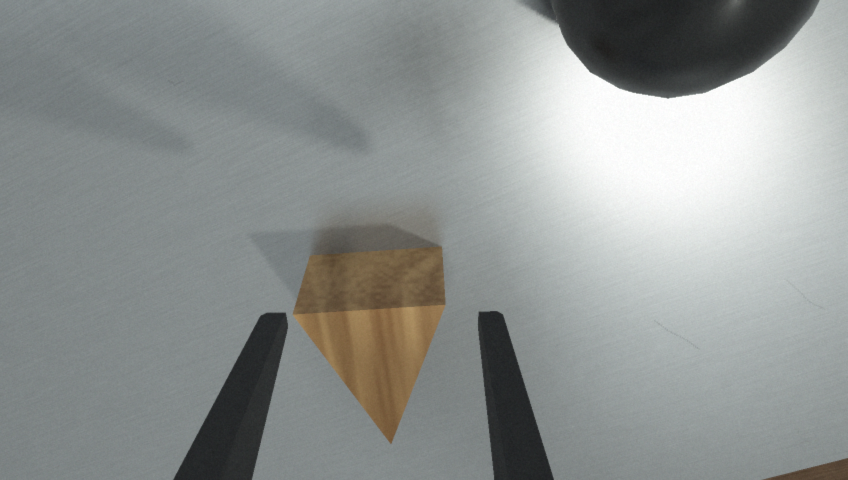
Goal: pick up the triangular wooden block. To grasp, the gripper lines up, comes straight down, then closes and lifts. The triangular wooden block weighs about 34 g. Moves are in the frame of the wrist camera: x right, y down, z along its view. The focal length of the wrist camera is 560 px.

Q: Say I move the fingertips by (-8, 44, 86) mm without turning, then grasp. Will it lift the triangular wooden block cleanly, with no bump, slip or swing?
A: Yes
